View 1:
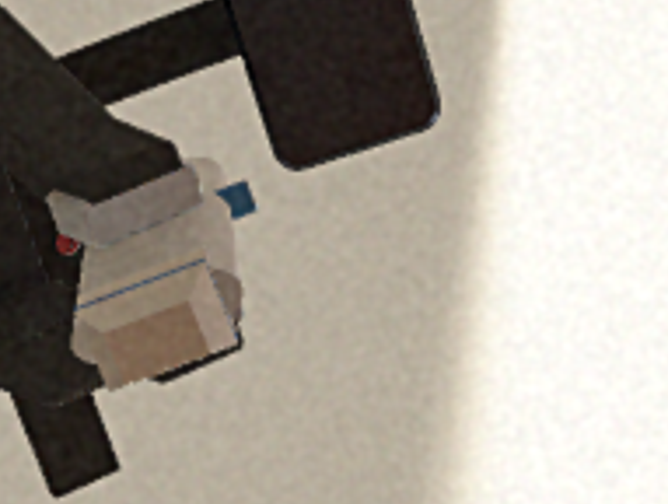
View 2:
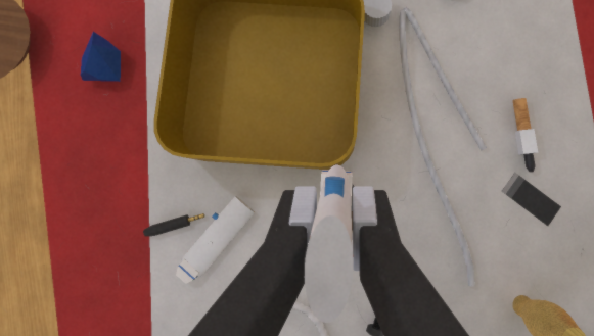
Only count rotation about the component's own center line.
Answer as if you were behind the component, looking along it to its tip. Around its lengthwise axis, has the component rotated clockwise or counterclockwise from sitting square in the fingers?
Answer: Clockwise

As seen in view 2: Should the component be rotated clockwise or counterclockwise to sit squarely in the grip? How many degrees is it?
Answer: 3° counterclockwise
